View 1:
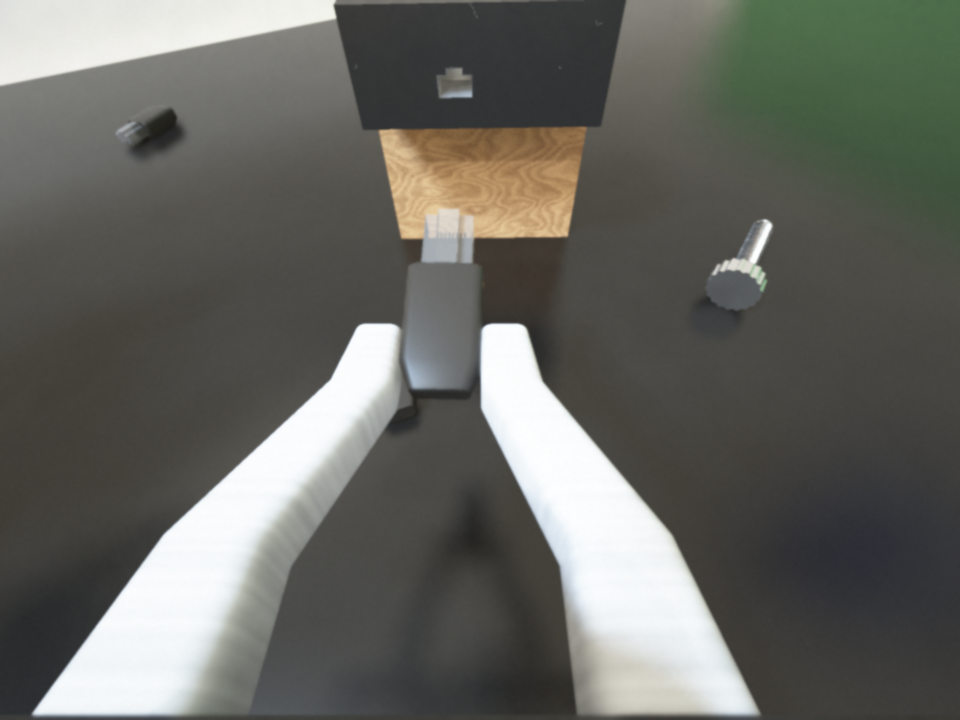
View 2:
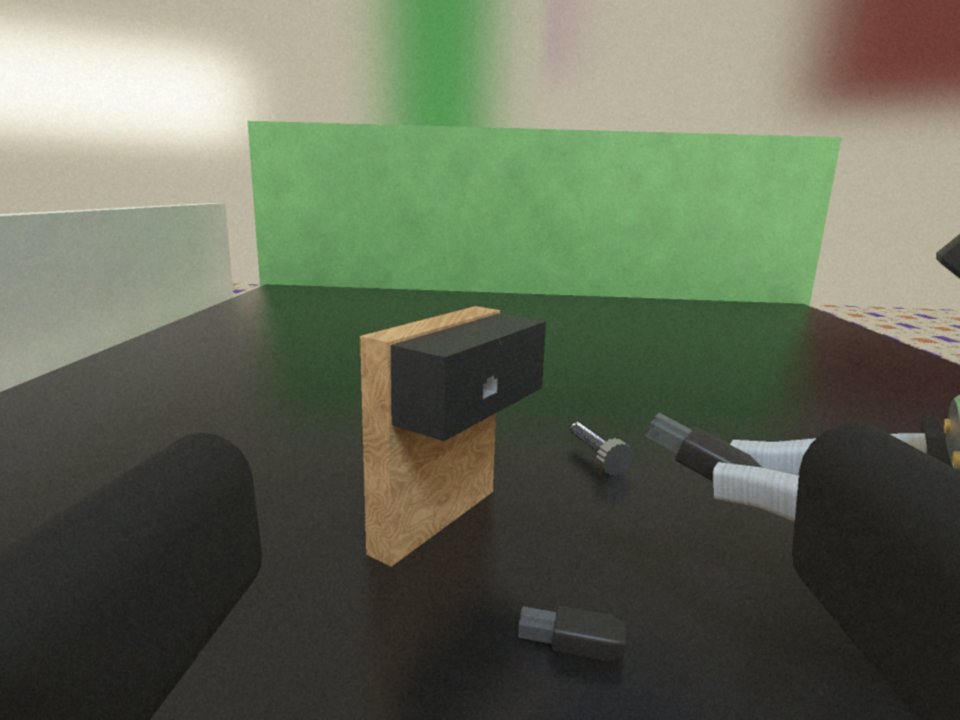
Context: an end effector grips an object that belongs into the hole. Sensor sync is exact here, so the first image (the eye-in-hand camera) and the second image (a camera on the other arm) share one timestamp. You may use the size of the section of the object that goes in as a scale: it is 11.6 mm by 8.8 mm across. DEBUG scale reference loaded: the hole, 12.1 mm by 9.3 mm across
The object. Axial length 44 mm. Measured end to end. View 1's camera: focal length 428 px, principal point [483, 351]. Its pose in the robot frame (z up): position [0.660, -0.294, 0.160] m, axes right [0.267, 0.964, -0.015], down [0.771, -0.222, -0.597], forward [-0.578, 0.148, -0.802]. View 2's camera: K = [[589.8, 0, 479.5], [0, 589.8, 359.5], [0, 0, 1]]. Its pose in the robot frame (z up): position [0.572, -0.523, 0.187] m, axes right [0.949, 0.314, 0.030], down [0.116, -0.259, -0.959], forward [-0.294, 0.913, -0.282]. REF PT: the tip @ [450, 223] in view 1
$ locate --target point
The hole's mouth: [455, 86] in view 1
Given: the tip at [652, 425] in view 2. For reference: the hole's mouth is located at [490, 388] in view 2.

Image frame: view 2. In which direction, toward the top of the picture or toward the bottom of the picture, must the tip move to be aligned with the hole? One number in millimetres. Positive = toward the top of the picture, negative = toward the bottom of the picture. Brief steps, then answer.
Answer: Tip at [652, 425], hole at [490, 388]
Gap along the axis ≈ 80.0 mm
Pushed straight in, it lands at [492, 386]
Its miss has a component of 2.5 px toward the top of the picture
Scale that way ≈ 2.03 px/mm
Offset = 2.5 / 2.03 = 1.2 mm
Final answer: -1.2
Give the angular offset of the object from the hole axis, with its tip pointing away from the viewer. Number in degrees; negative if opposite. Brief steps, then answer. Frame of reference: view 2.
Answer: If it were straight, the object would be seen about 75° from end-on
It's seen about 80° from end-on
Its rear end leans 80 - 75 = 5° away from the viewer, so its tip points toward the viewer
Final answer: -5
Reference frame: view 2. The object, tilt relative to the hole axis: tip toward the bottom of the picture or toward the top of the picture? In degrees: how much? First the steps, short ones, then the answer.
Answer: Tip at [652, 425]
20 mm back along its center line: [696, 449]
If it were straight, that would be at [700, 437]
The difference has a component of 13.0 px toward the bottom of the picture
At about 2.47 px/mm, that's 13.0 / 2.47 = 5.3 mm
Its rear end leans asin(5.3 / 20) = 15° that way, so its tip points toward the top of the picture
Final answer: Up, 15 deg
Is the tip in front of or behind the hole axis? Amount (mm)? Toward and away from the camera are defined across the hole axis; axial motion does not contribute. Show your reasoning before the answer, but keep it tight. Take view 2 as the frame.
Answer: View 2: tip at [652, 425], hole at [490, 388]
View 1: tip at [450, 223], hole at [455, 86]
Let g be the gap along the axis, d the offset away from view 2's camera, and s the offset downward in view 2
s ≈ -1.2 mm
In view 2 it looks 70.0 mm out along the axis: 0.86 g + 0.5 d = 70.0
In view 1 it looks 2.1 mm across the axis (right is positive): 0.98 d - 0.21 s = 2.1
Solving: g = 80.3 mm, d = 1.9 mm
Final answer: Behind, 1.9 mm
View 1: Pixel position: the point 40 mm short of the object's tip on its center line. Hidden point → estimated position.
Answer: [440, 375]
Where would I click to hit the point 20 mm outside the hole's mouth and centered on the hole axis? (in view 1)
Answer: [452, 112]
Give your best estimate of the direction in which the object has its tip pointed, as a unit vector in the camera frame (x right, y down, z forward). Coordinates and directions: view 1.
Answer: [0.02, -0.93, 0.35]
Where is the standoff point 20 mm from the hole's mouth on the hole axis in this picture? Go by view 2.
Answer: [525, 397]
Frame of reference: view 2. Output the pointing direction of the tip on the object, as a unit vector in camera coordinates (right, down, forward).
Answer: [-0.77, -0.44, 0.45]
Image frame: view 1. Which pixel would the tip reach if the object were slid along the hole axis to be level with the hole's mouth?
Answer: [461, 85]
